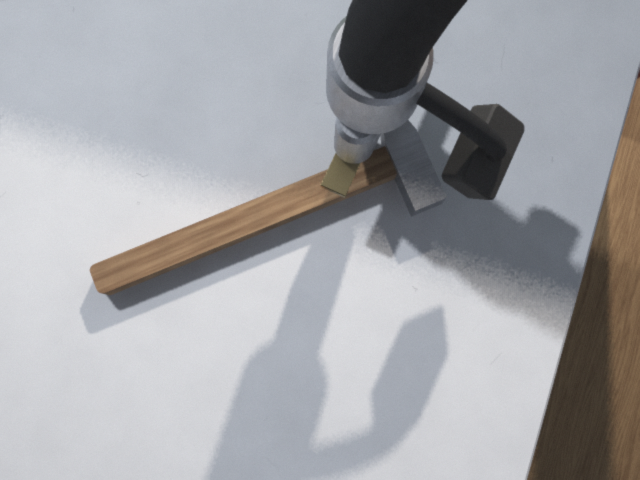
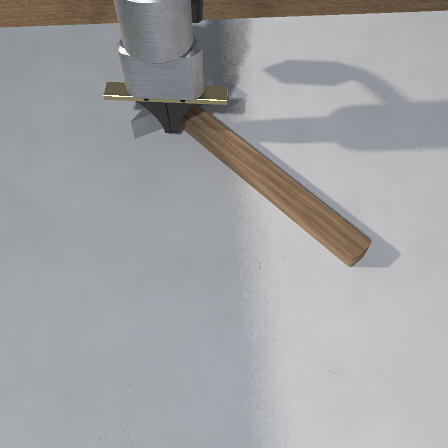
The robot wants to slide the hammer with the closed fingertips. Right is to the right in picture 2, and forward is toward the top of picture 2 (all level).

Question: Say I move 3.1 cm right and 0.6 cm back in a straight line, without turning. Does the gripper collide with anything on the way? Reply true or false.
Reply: true
